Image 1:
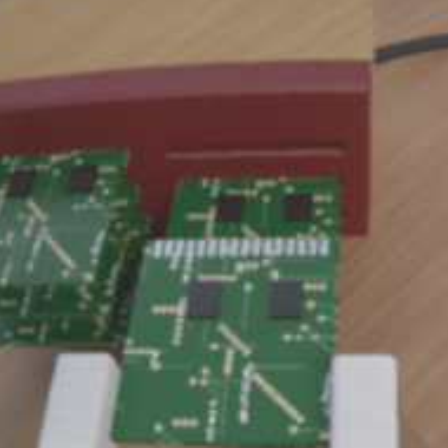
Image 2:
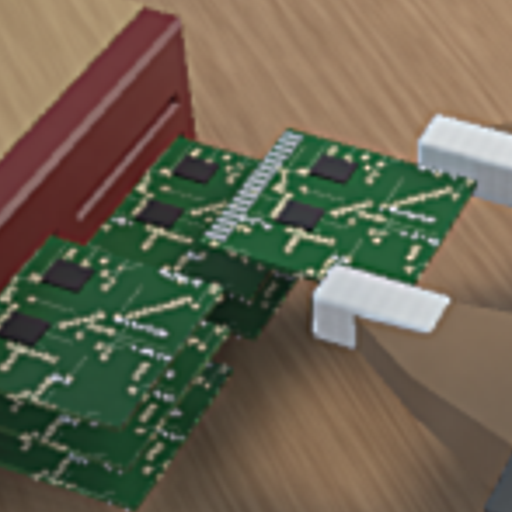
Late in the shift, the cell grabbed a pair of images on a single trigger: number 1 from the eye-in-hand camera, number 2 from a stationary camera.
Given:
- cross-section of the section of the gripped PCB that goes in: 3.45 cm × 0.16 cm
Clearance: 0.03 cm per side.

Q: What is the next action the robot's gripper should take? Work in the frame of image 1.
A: It's lined up and straight, so push it straight in.
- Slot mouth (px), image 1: (252,149)
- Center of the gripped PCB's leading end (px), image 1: (240,240)
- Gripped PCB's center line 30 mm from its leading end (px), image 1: (222,389)
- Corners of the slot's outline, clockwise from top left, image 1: (166,148), (339,144), (340,152), (168,156)
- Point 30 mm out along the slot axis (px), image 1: (236,268)
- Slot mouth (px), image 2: (130,153)
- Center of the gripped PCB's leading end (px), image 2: (244,185)
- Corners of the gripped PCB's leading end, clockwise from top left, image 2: (287,127), (287,133), (199,247), (198,241)
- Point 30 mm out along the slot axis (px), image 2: (274,194)
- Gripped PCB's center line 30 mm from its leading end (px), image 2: (393,228)
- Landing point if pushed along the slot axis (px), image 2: (130,152)
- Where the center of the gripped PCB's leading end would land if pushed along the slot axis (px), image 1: (252,149)
